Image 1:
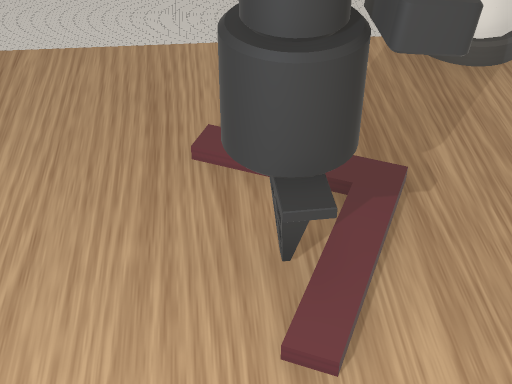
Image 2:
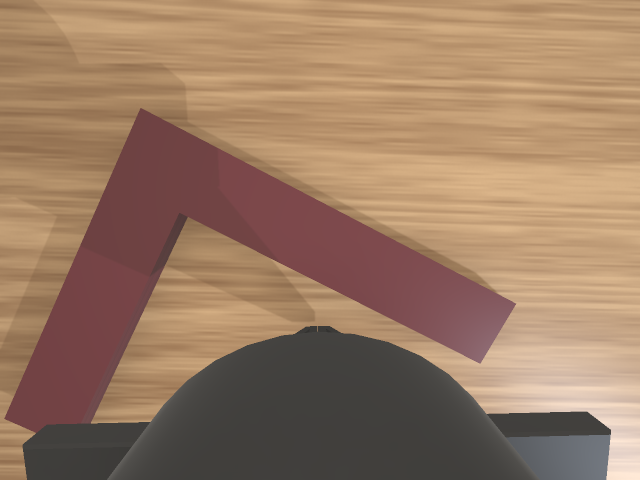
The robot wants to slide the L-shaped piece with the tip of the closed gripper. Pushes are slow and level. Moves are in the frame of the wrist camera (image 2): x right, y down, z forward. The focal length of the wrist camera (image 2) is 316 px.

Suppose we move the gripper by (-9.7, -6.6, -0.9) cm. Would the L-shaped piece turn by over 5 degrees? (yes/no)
no

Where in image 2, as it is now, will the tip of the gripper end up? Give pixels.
(62, 164)

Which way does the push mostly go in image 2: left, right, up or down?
left

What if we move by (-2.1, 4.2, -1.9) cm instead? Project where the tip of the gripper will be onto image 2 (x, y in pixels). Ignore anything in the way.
(256, 466)

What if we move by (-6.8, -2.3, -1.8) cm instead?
(124, 279)
